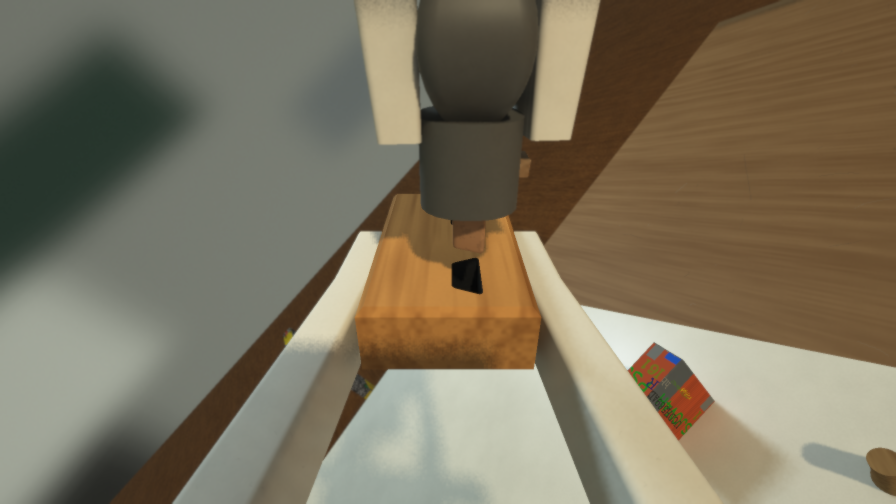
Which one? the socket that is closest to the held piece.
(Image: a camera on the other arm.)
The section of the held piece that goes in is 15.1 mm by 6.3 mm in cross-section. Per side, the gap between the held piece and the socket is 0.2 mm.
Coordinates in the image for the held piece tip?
[467, 237]
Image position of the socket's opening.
[466, 274]
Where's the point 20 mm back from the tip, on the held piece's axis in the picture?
[469, 145]
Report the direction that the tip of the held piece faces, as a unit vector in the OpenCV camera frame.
[0.00, 0.88, 0.48]
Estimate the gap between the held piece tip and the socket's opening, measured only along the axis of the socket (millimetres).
10
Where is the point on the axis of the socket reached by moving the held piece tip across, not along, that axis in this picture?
[467, 237]
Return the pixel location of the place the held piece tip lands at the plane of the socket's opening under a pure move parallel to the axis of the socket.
[466, 274]
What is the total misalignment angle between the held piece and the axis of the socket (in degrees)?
0
